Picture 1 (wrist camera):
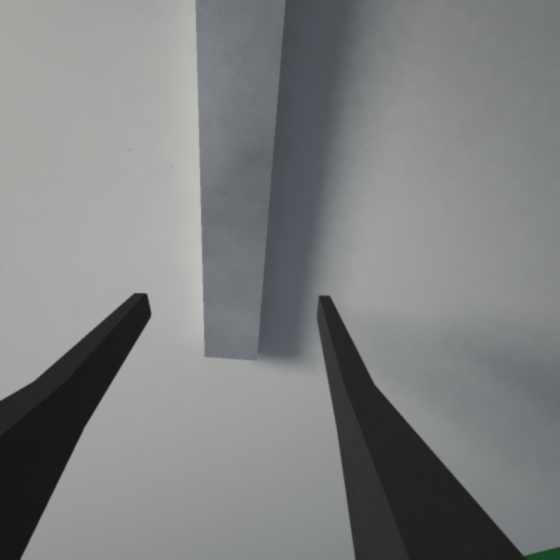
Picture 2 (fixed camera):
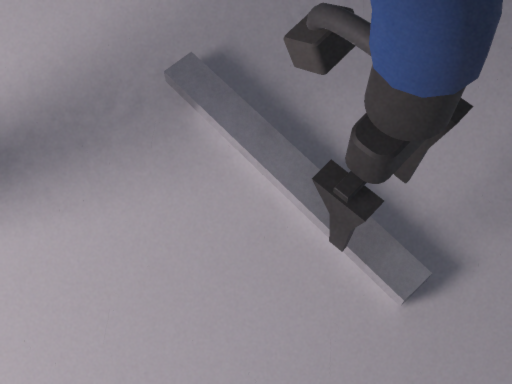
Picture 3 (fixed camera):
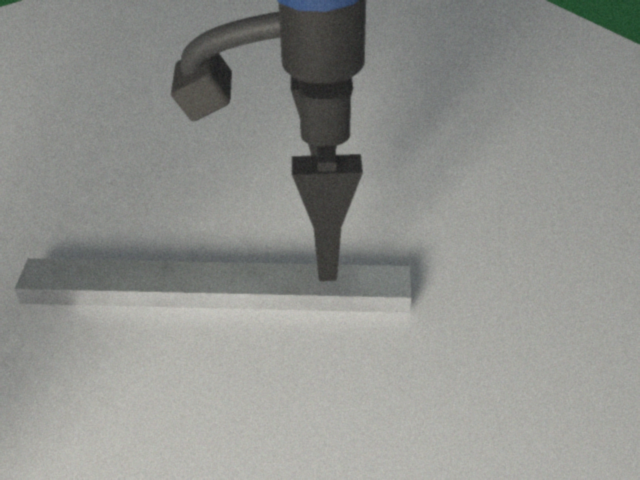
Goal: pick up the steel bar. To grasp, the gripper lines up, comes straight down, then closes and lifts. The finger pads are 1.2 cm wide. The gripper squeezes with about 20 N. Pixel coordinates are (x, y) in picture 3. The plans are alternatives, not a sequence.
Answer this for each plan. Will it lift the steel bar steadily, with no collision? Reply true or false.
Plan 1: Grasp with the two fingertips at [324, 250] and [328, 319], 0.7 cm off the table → false
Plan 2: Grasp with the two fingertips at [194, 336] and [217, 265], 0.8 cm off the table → true
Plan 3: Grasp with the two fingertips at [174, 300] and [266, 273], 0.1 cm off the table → false
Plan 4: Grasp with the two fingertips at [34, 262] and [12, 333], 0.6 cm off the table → false
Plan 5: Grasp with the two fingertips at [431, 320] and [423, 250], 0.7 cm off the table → false
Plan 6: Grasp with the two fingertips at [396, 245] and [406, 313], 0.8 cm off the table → false
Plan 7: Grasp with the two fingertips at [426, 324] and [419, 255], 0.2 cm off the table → false
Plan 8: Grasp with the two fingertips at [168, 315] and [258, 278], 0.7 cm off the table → false
